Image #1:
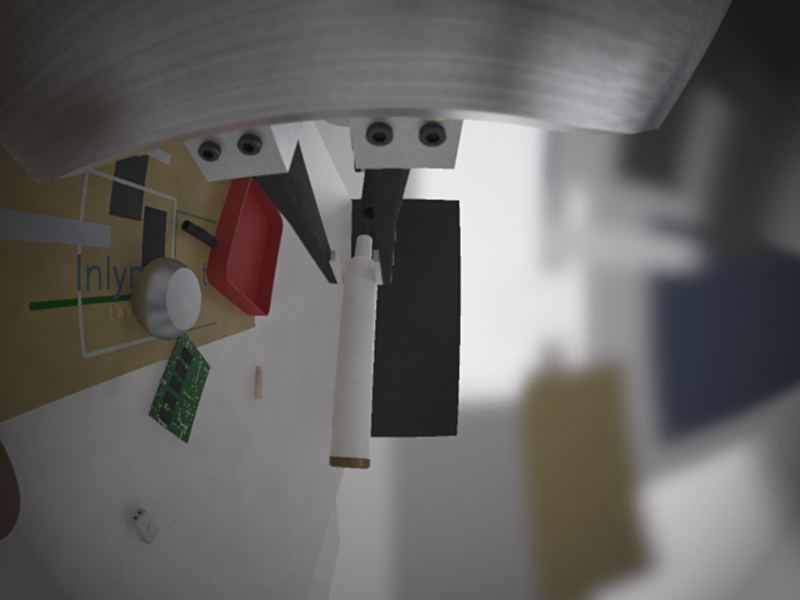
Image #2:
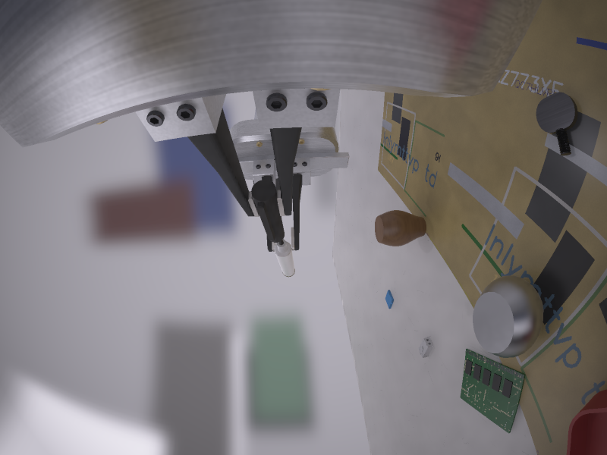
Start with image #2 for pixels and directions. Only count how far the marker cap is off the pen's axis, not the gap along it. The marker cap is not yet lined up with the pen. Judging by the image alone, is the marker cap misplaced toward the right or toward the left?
Toward the left
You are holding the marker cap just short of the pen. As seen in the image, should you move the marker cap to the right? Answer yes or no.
Yes
